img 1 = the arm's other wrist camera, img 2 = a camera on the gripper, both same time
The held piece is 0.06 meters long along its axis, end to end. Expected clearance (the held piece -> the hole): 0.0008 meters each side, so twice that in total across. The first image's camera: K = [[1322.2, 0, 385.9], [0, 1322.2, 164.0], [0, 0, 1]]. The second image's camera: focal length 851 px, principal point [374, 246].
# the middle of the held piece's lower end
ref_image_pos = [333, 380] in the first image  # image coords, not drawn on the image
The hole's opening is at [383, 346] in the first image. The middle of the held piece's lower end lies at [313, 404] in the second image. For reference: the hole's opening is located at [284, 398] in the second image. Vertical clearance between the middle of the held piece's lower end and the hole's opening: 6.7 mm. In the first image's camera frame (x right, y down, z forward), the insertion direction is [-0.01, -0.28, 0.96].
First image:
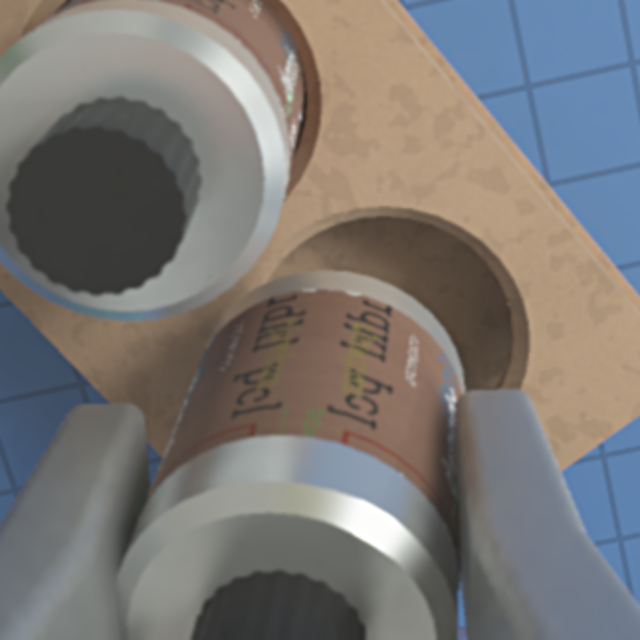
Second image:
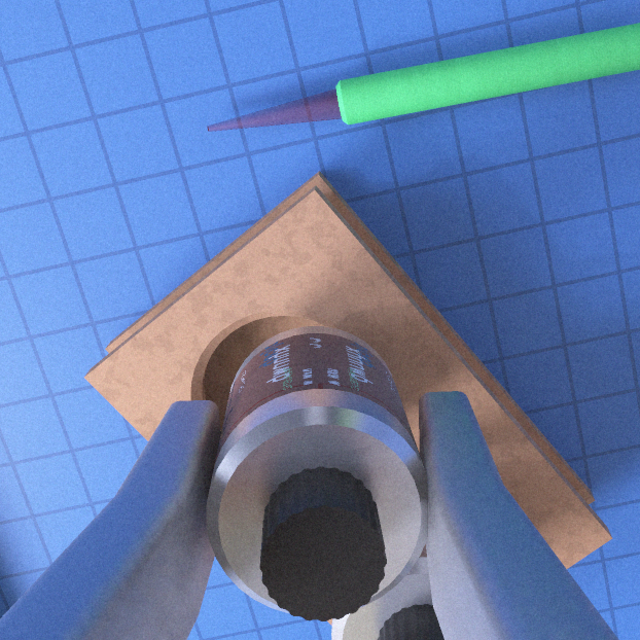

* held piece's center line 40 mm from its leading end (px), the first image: [292, 587]
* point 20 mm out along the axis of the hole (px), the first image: [384, 414]
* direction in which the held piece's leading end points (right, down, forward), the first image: [0.07, -0.37, 0.92]
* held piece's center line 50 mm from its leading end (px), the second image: [321, 527]
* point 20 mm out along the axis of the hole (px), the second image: [275, 445]
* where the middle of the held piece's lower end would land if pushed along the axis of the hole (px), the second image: [315, 389]
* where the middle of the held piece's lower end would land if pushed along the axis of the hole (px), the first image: [334, 359]
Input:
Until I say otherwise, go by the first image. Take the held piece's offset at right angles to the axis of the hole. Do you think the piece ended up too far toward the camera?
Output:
No
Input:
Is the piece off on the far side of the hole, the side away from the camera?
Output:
Yes
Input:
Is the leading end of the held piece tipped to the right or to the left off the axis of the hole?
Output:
right
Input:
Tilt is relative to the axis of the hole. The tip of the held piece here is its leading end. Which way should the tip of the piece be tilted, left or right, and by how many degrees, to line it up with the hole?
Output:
Left, 5 degrees
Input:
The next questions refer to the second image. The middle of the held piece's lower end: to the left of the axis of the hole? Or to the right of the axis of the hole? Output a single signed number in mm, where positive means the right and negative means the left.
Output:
+6.1
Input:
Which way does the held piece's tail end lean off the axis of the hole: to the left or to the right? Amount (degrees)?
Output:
right, 4°
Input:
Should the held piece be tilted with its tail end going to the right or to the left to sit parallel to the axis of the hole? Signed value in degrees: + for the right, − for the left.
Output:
-4
